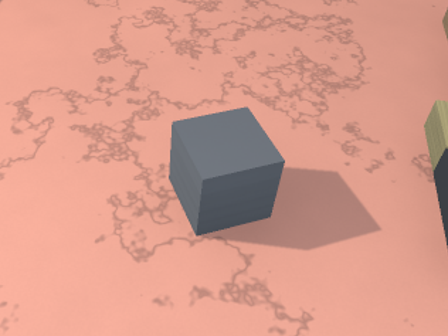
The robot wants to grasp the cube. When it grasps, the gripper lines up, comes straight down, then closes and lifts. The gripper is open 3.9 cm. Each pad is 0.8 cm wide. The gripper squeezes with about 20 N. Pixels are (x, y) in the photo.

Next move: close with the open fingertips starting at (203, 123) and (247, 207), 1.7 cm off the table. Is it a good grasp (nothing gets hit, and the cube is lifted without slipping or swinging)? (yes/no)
yes
